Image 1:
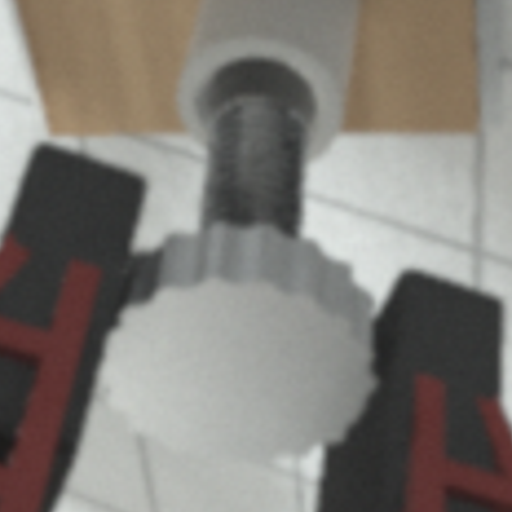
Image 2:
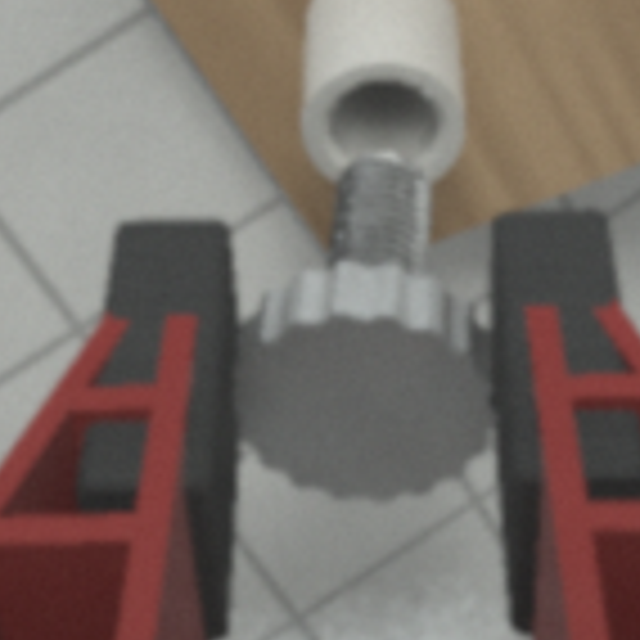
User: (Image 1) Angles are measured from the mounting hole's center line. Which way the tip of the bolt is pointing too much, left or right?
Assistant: It points too much to the left.

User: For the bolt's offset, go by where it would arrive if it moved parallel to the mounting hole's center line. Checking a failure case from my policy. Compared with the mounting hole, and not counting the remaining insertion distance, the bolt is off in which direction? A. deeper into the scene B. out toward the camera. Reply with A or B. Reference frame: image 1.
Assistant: B

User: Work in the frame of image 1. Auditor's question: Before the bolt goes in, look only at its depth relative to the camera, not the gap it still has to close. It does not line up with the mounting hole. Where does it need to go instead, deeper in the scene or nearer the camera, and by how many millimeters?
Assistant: Deeper in the scene, 1.8 mm

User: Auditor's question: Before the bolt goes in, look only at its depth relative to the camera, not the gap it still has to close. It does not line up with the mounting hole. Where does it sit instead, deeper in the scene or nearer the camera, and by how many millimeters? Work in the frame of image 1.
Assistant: Nearer the camera, 1.8 mm
